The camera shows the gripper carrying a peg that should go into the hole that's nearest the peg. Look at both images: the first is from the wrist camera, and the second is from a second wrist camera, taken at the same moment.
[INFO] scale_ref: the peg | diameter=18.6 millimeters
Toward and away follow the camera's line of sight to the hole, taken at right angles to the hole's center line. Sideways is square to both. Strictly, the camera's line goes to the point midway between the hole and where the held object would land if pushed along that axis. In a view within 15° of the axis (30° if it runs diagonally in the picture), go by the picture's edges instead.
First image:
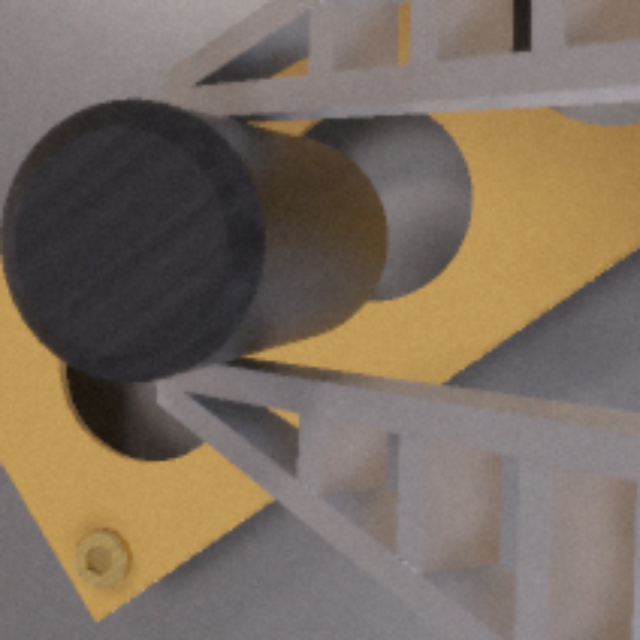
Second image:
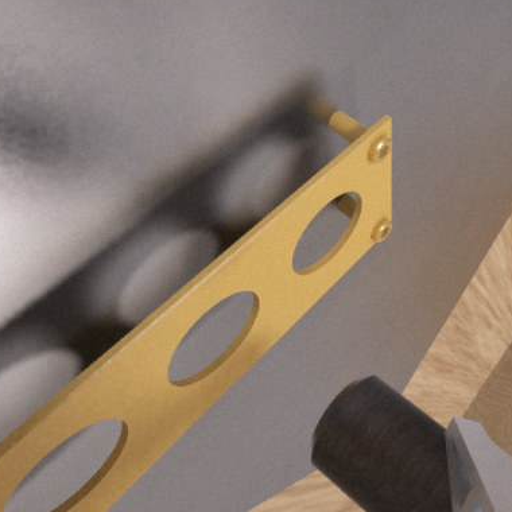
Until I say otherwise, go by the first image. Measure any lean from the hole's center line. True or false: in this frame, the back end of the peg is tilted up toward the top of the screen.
False
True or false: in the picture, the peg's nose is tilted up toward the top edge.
True
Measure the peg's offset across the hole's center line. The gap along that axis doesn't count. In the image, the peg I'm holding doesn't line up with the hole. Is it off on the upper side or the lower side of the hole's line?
lower
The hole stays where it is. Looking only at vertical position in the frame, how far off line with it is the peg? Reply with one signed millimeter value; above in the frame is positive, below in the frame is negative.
-6 mm
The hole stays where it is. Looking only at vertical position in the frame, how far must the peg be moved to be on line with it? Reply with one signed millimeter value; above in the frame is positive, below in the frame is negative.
+6 mm
